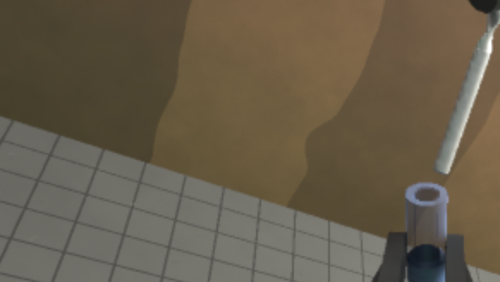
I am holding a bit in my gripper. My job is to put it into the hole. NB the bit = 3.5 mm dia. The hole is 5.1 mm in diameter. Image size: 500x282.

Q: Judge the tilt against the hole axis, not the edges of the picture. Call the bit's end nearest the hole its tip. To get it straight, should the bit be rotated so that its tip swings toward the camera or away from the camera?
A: Away from the camera
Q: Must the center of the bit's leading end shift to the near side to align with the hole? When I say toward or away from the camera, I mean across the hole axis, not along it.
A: yes
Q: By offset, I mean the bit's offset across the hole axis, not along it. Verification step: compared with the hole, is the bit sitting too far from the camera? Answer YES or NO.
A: YES
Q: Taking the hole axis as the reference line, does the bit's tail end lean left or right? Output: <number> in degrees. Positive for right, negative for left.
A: 19
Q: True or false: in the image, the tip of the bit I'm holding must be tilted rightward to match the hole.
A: True
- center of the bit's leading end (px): (439, 172)
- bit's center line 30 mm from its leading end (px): (488, 33)
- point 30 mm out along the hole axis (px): (427, 59)
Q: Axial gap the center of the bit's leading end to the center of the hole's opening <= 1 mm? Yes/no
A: no
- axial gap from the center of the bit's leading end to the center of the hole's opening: 4 mm
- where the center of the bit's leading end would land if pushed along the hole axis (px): (439, 189)
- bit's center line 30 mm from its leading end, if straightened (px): (442, 33)
